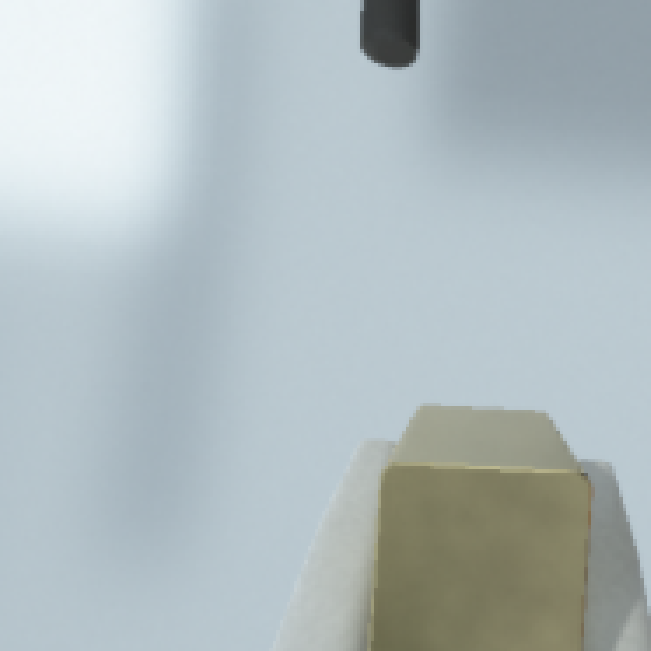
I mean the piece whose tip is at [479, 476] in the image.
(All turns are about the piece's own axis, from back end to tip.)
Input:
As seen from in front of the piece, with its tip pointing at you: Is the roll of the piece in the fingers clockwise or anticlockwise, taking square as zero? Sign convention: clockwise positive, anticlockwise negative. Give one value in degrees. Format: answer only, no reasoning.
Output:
2

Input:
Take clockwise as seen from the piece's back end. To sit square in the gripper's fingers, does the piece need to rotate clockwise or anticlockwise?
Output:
Clockwise

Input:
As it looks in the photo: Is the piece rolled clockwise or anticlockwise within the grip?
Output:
Anticlockwise
